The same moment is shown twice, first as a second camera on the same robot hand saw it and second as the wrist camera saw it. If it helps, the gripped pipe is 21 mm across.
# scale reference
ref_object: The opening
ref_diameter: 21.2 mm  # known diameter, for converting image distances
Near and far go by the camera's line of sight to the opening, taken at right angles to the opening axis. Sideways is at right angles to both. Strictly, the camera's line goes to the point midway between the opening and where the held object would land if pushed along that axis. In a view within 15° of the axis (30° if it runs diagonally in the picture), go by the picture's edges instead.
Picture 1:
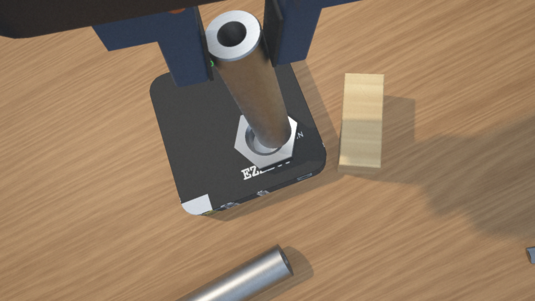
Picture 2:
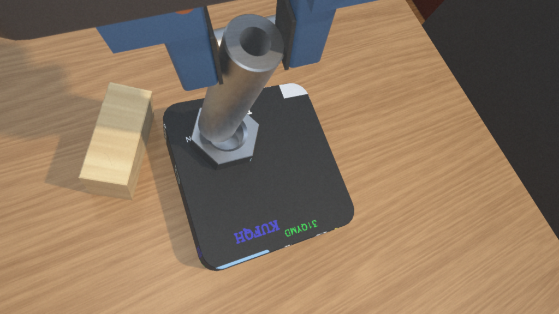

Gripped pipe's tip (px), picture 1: [273, 131]
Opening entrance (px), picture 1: [265, 135]
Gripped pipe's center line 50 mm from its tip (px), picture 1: [255, 89]
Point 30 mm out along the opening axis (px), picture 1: [256, 121]
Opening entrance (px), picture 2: [226, 131]
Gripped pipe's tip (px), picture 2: [217, 124]
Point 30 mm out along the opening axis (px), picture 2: [234, 107]
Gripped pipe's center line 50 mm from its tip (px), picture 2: [233, 88]
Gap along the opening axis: 8.0 mm
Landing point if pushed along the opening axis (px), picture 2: [215, 130]
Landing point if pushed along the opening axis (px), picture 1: [275, 135]

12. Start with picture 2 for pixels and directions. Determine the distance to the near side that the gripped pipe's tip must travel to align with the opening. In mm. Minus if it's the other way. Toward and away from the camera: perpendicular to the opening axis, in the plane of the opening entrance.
-1.4

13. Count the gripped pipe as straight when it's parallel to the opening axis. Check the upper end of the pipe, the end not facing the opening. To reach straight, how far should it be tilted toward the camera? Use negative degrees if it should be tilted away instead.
-7°

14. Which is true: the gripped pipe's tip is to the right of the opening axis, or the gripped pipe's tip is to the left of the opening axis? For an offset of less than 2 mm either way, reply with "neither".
Left

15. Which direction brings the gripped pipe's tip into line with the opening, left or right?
Right

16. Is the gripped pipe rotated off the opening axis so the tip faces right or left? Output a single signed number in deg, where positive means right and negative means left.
-3

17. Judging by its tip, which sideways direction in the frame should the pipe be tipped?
Right
